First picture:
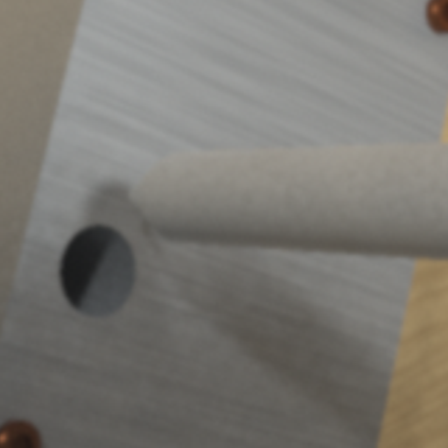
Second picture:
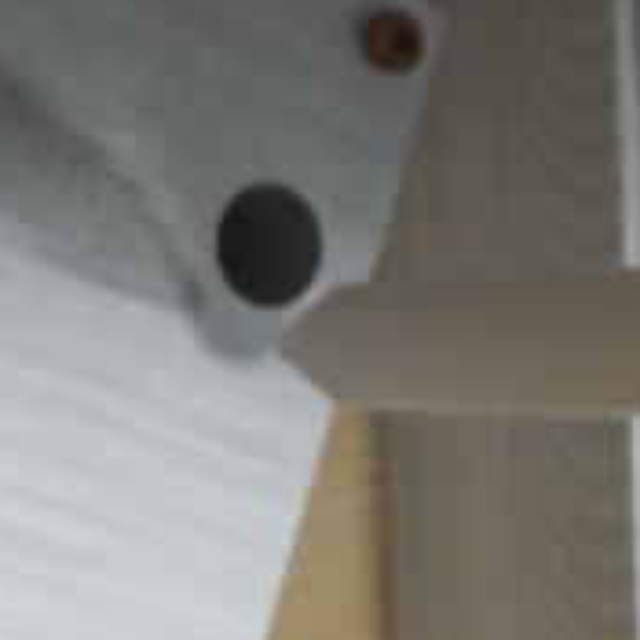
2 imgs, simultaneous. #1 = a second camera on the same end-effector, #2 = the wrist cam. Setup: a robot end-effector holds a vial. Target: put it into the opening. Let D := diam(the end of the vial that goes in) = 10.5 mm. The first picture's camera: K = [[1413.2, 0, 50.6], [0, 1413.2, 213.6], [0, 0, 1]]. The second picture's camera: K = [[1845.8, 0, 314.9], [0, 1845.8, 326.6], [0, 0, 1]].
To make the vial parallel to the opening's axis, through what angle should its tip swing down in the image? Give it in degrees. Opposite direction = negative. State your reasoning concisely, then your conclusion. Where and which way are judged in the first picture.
Tip at (138, 196)
30 mm back along its center line: (297, 199)
If it were straight, that would be at (314, 193)
The difference has a component of 6.2 px down in the image
At about 9.82 px/mm, that's 6.2 / 9.82 = 0.6 mm
Its back end leans asin(0.6 / 30) = 1° that way, so its tip points up in the image
So: 1

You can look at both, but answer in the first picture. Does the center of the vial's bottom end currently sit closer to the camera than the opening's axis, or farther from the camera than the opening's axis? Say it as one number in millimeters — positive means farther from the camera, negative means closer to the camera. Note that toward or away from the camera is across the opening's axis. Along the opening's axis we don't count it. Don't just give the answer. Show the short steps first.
The first picture: tip at (138, 196), opening at (98, 271)
The second picture: tip at (287, 345), opening at (269, 245)
Let g be the gap along the axis, d the offset away from the first picture's camera, and s the offset downward in the first picture
s ≈ -9.1 mm
In the first picture it looks 4.3 mm out along the axis: 0.58 g + 0.82 d + 0.04 s = 4.3
In the second picture it looks 0.9 mm out along the axis: 0.53 g - 0.84 d + 0.14 s = 0.9
Solving: g = 6.2 mm, d = 1.3 mm
So: 1.3

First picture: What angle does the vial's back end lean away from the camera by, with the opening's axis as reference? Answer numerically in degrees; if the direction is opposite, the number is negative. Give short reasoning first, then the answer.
Tip at (138, 196)
30 mm back along its center line: (297, 199)
If it were straight, that would be at (314, 193)
The difference has a component of 16.3 px closer to the camera
At about 7.26 px/mm, that's 16.3 / 7.26 = 2.2 mm
Its back end leans asin(2.2 / 30) = 4° that way, so its tip points farther from the camera
So: -4

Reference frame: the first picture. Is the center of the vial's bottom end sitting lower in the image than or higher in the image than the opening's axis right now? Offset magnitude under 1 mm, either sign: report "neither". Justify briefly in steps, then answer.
Tip at (138, 196), opening at (98, 271)
Gap along the axis ≈ 6.1 mm
Pushed straight in, it lands at (108, 197)
Its miss has a component of 74.2 px up in the image
Scale that way ≈ 8.11 px/mm
Offset = 74.2 / 8.11 = 9.1 mm
So: higher
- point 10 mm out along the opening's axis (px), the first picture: (147, 274)
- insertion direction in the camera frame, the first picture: [-0.55, 0.00, 0.84]
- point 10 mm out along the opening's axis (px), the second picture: (331, 241)
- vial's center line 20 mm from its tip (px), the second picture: (438, 344)
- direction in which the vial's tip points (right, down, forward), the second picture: [-0.61, 0.01, 0.79]
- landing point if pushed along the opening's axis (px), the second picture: (250, 345)
